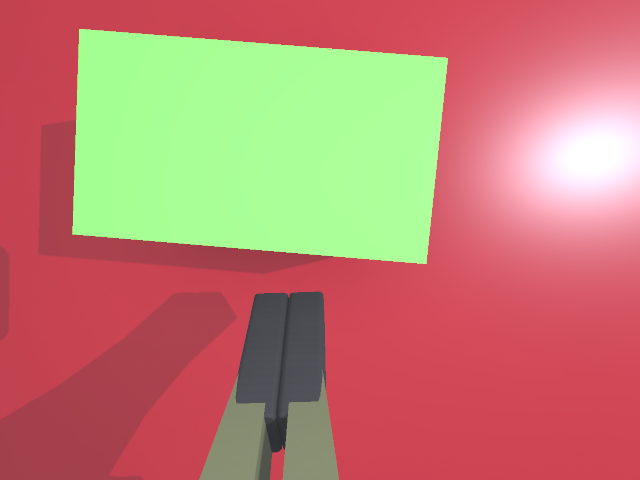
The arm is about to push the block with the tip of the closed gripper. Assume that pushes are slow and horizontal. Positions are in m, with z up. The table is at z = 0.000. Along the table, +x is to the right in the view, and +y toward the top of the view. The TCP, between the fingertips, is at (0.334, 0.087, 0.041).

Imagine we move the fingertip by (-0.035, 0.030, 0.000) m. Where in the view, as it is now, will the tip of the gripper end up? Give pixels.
(156, 199)

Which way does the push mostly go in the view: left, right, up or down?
left

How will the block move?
It slides, and turns clockwise by about 20° (seen from above).

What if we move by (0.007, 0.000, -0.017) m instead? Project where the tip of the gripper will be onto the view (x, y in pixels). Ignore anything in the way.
(317, 295)

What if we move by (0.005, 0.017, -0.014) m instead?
(312, 241)

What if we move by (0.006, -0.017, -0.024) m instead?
(315, 339)
